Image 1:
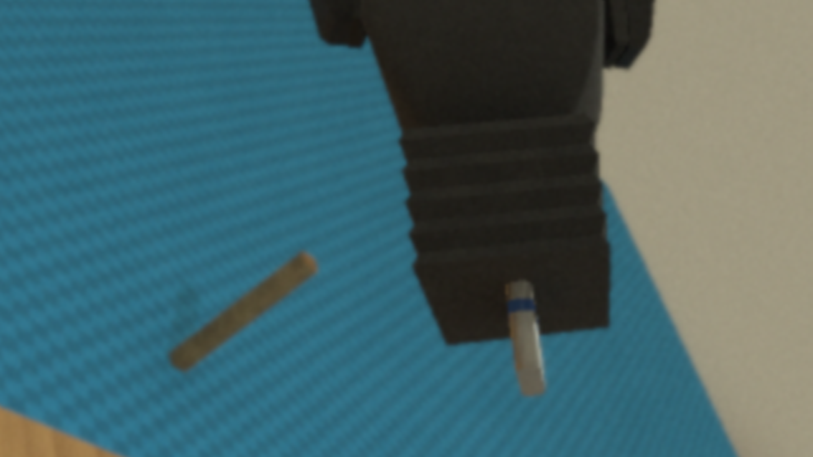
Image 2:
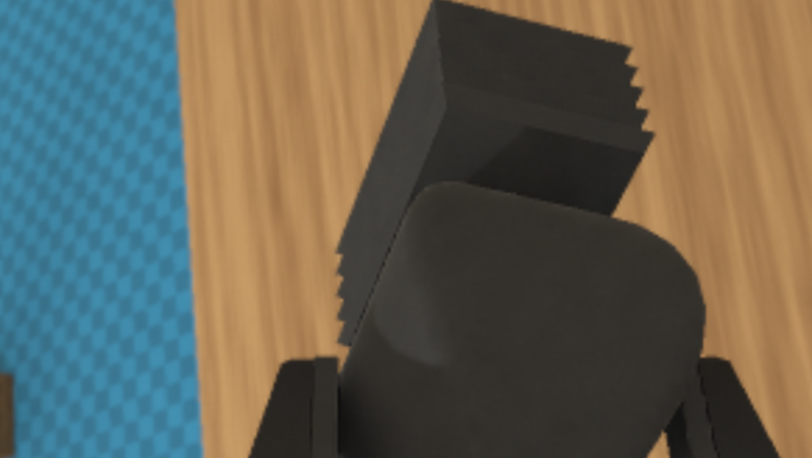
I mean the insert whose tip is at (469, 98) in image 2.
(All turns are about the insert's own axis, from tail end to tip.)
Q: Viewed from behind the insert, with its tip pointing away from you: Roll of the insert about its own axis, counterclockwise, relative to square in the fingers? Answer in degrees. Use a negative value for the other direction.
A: -17

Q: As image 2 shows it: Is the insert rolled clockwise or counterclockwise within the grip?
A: clockwise
